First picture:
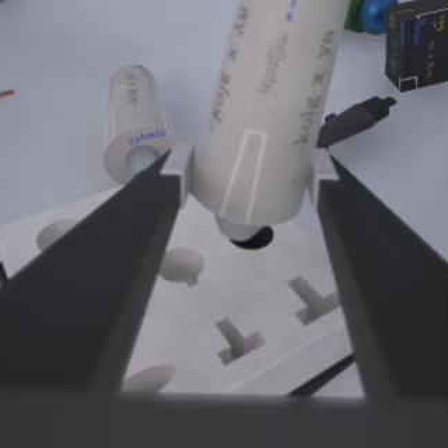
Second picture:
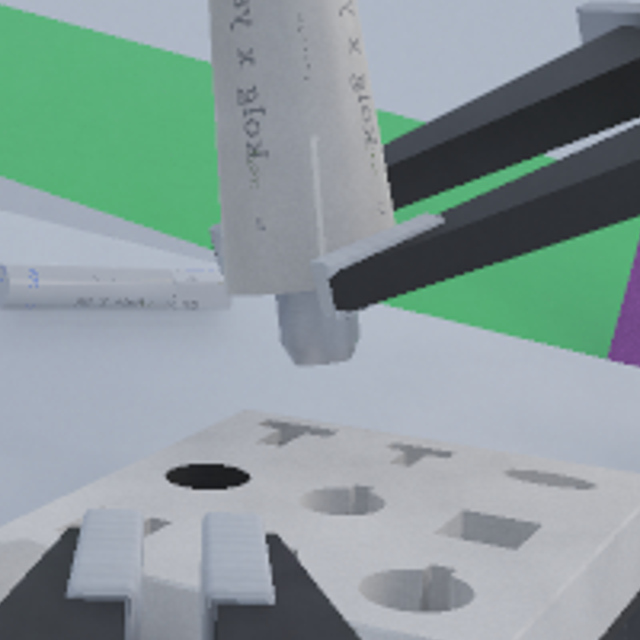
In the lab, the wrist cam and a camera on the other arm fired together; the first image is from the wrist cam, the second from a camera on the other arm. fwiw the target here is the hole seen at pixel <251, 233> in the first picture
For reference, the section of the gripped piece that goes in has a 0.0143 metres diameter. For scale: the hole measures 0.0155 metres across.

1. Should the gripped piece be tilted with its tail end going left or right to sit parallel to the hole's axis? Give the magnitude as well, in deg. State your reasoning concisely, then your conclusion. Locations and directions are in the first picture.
Leading end at (236, 228)
50 mm back along its center line: (276, 70)
If it were straight, that would be at (239, 70)
The difference has a component of 37.9 px right
At about 4.08 px/mm, that's 37.9 / 4.08 = 9.3 mm
Its tail end leans asin(9.3 / 50) = 11° that way, so its leading end points left
Answer: 11° left

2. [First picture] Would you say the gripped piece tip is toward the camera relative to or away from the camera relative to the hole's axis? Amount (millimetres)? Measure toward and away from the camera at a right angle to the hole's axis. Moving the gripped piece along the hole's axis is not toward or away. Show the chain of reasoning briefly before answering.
The first picture: leading end at (236, 228), hole at (251, 233)
The second picture: leading end at (323, 361), hole at (207, 476)
Let g be the gap along the axis, d the offset away from the first picture's camera, and s the offset to the right in the first picture
s ≈ -4.7 mm
In the first picture it looks 1.3 mm out along the axis: 0.74 g + 0.67 d + 0.01 s = 1.3
In the second picture it looks 21.0 mm out along the axis: 0.95 g - 0.14 d + 0.27 s = 21.0
Solving: g = 20.4 mm, d = -20.5 mm
Answer: 20.5 mm toward

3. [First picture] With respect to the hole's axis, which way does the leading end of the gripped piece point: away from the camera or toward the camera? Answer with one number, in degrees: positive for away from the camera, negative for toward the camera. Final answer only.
-4
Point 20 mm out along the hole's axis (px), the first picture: (252, 186)
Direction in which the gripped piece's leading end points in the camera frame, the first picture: [-0.22, 0.88, 0.43]
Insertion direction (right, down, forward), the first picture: [-0.04, 0.87, 0.50]
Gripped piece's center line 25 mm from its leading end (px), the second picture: (307, 222)
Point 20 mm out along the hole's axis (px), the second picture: (209, 368)
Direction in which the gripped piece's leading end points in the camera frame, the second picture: [0.12, 0.98, 0.13]
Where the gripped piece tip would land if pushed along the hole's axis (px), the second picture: (319, 469)
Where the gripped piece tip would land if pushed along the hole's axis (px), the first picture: (235, 279)

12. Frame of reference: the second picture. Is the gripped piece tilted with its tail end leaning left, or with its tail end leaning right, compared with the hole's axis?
Left

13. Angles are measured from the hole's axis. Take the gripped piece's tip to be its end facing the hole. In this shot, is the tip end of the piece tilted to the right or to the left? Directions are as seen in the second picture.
It's tilted to the right.
